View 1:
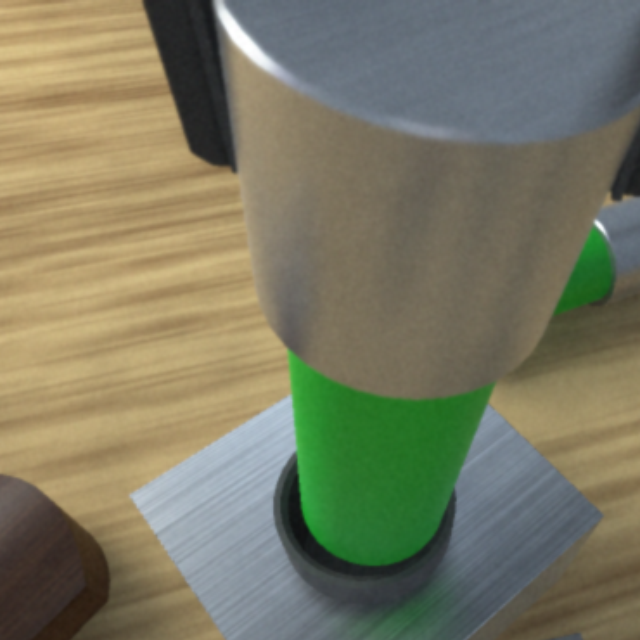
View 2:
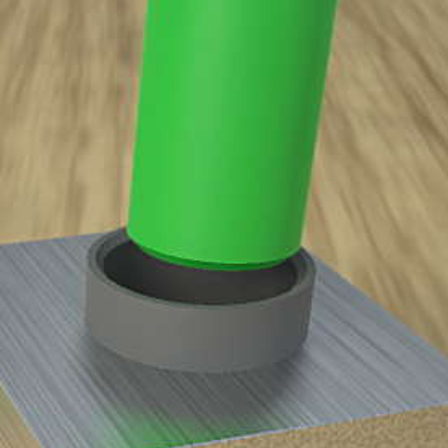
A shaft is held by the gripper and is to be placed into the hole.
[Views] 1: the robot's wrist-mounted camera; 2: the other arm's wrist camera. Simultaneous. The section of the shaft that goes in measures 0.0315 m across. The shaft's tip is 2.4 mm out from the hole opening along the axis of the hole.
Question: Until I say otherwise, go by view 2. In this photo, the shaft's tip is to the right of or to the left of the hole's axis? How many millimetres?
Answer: Right, 1.8 mm
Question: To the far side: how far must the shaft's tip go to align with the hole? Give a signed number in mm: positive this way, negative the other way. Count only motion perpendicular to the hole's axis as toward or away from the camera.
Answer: -1.6
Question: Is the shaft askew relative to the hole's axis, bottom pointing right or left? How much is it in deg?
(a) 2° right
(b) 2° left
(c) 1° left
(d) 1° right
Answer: b
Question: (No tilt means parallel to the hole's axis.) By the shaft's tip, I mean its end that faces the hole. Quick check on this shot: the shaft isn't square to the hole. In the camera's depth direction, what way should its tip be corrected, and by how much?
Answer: Away from the camera, 5°
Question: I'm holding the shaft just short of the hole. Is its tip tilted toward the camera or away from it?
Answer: Toward the camera.
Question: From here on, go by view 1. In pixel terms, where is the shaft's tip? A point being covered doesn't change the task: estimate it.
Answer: [373, 499]
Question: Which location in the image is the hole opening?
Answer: [365, 497]
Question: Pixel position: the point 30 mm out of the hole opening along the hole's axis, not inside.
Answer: [358, 432]
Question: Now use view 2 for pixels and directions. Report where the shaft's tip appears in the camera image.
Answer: [211, 245]
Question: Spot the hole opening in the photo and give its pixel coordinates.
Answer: [200, 260]
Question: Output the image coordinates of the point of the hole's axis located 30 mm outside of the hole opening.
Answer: [214, 98]
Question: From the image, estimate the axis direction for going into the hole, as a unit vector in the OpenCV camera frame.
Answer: [0.00, 0.85, 0.52]
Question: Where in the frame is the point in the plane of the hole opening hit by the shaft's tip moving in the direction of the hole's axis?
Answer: [210, 257]
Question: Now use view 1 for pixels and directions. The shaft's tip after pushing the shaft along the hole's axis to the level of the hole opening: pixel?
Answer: [373, 503]
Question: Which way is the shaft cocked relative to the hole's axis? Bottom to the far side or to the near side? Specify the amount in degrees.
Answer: Far side, 1°
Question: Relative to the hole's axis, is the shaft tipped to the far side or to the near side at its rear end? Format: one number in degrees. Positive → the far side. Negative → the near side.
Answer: -1
